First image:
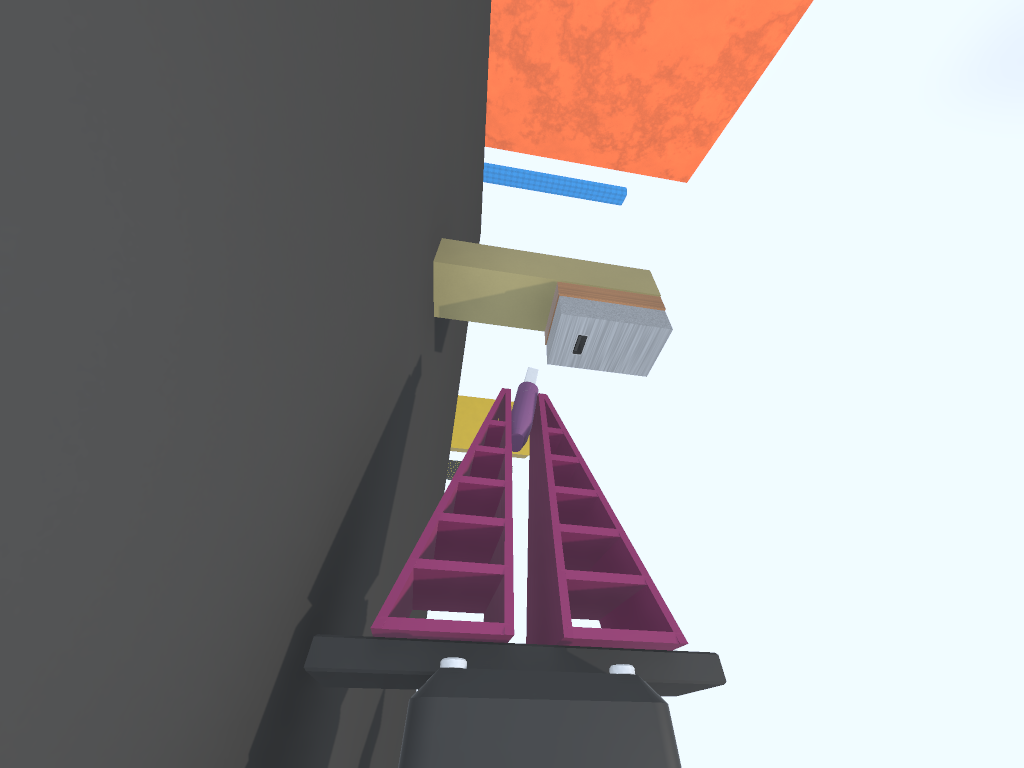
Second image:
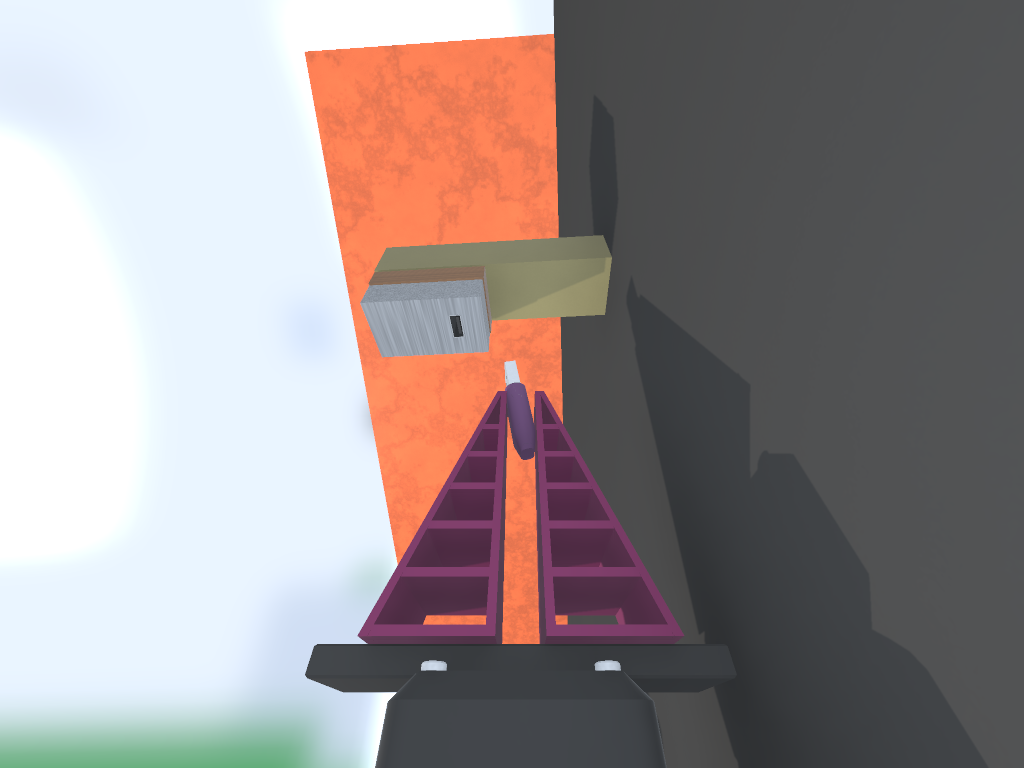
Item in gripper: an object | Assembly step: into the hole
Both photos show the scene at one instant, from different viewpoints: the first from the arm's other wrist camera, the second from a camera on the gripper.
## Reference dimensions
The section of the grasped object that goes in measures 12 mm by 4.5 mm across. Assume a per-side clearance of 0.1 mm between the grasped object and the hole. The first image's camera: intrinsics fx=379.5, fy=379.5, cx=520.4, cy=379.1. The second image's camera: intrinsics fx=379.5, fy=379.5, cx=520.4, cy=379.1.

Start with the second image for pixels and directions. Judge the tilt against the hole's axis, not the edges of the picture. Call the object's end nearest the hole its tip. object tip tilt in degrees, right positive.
-11

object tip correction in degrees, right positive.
11

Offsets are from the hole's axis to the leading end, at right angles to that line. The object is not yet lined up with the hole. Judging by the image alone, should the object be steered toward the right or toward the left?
Toward the left

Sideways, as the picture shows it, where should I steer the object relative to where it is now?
Further left

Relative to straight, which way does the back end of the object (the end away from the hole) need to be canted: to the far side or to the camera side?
Camera side

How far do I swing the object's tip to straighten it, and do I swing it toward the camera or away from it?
7°, away from the camera

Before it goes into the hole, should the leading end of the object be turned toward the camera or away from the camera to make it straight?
away
